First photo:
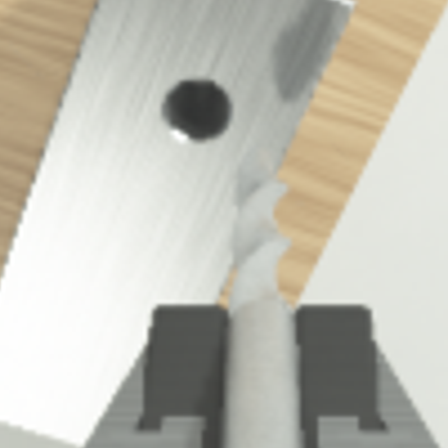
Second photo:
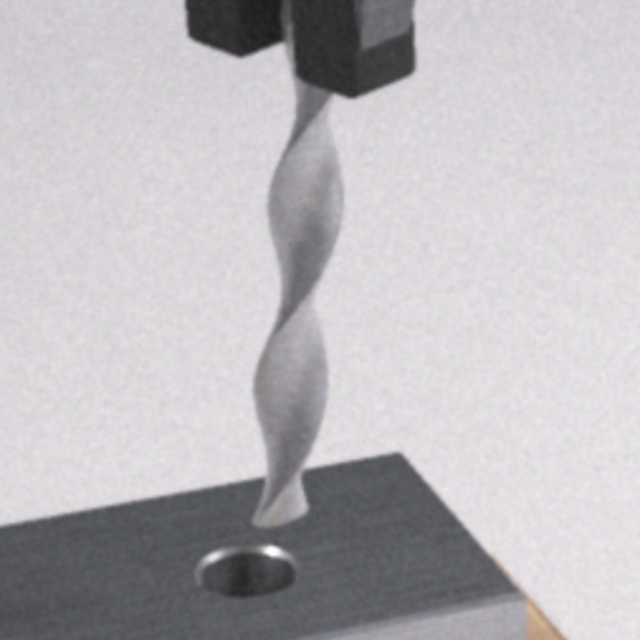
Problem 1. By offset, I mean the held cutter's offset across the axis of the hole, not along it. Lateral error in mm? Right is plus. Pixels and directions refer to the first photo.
8 mm
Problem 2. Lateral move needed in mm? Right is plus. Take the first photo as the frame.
-8 mm
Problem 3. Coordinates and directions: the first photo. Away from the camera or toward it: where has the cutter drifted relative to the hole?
Away from it
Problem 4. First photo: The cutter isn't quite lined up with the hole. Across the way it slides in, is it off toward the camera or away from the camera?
away
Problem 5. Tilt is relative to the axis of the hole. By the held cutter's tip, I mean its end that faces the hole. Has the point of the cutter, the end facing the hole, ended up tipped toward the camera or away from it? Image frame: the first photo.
Away from it
